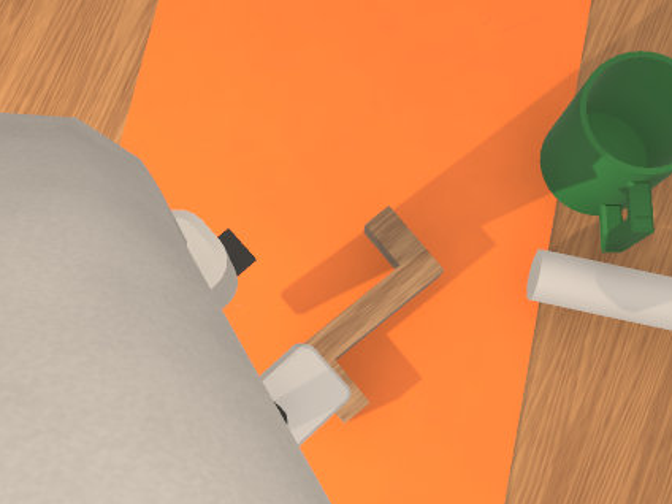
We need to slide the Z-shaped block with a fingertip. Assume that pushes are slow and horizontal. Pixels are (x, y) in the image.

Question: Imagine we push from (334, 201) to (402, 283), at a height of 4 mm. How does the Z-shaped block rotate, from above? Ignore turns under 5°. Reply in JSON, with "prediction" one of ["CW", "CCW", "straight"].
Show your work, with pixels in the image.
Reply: In the image, it goes mostly down.
The center of mass is at (366, 314).
The push's line passes right of the center of mass.
Pushing down, right of the center of mass, turns it clockwise.
Answer: {"prediction": "CW"}
